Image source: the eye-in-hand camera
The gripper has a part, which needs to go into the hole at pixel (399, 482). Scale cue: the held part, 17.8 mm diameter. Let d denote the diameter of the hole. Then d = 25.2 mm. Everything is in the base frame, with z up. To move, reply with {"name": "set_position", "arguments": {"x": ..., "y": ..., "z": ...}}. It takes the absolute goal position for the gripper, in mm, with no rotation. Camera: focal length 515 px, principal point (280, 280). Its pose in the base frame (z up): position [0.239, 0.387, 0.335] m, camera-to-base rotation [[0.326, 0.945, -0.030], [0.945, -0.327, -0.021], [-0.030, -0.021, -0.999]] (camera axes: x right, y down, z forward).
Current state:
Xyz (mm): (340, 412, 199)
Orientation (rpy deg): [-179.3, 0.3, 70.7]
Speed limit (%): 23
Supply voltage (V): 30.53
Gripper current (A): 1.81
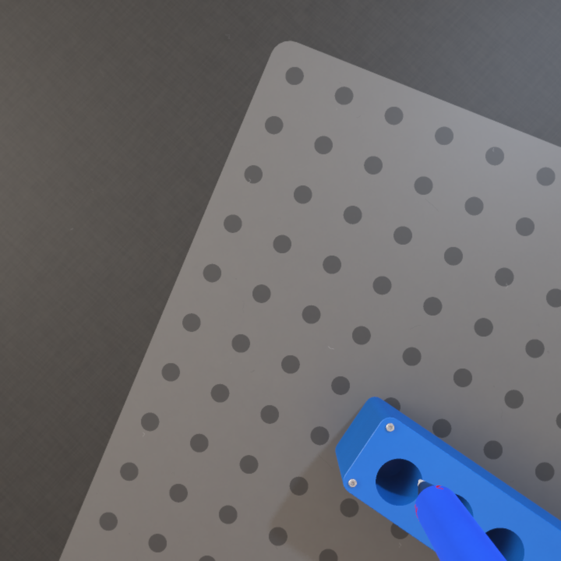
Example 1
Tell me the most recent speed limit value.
23%
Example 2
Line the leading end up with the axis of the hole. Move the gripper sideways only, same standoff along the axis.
{"name": "set_position", "arguments": {"x": 355, "y": 406, "z": 199}}
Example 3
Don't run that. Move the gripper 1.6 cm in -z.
{"name": "set_position", "arguments": {"x": 340, "y": 412, "z": 183}}
